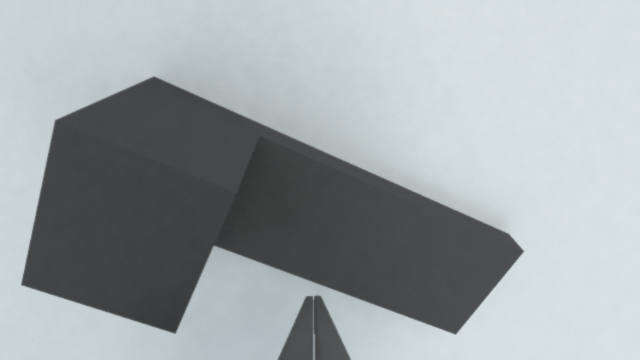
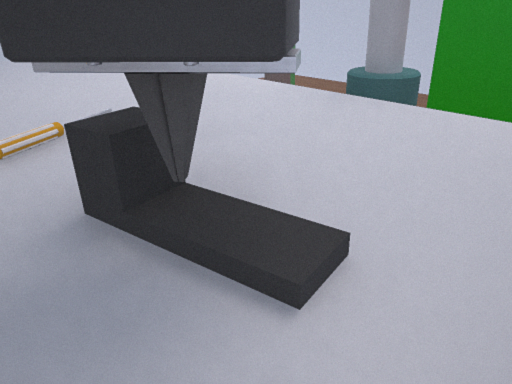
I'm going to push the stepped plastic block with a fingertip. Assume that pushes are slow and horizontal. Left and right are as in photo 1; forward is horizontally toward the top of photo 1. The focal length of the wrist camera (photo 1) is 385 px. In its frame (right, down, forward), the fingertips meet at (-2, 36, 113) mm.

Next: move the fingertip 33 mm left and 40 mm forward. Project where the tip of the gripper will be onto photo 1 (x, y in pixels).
(181, 180)

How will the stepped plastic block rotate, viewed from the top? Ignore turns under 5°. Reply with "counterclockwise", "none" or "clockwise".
none

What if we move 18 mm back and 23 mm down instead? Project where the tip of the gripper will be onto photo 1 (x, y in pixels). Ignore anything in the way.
(313, 296)
